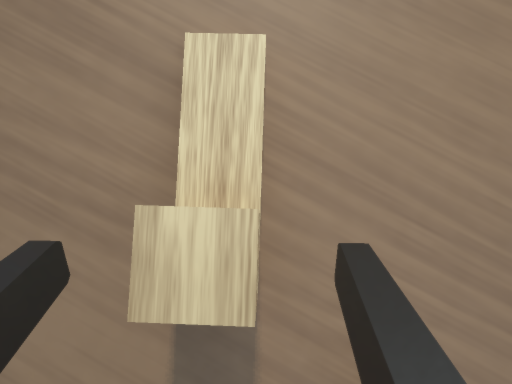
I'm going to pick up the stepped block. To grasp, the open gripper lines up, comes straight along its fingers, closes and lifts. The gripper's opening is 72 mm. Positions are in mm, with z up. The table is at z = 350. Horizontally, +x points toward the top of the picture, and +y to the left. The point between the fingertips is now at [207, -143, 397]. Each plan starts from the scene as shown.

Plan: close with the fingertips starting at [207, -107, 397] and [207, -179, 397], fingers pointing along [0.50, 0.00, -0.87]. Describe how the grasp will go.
It's held firmly, and lifts cleanly.

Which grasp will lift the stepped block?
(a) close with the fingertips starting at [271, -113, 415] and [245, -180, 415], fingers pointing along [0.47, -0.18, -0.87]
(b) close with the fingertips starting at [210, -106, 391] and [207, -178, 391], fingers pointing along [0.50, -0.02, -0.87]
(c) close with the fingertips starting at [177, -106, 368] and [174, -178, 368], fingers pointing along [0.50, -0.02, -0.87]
(b)

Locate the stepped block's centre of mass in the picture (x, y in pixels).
[214, 208]

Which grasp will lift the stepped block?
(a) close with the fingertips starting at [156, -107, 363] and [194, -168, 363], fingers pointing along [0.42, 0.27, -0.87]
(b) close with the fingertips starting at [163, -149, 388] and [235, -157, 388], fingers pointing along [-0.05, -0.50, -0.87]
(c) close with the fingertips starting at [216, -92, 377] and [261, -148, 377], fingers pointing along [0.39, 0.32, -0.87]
(b)

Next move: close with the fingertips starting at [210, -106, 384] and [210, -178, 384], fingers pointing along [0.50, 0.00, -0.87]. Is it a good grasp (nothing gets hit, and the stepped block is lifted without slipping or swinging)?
Yes

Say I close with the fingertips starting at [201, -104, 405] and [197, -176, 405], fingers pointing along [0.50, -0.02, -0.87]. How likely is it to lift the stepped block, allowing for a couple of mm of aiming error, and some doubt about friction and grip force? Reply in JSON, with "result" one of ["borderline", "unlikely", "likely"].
{"result": "borderline"}

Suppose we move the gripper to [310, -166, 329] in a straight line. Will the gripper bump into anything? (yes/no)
yes

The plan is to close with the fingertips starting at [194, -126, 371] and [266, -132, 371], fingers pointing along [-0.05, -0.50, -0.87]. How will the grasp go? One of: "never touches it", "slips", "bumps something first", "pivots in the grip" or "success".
bumps something first

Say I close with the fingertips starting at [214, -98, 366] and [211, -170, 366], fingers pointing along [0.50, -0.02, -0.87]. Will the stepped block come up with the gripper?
Yes

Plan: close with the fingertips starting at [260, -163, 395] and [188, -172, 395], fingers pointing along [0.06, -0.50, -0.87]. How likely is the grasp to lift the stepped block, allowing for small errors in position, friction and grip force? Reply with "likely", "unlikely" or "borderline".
unlikely
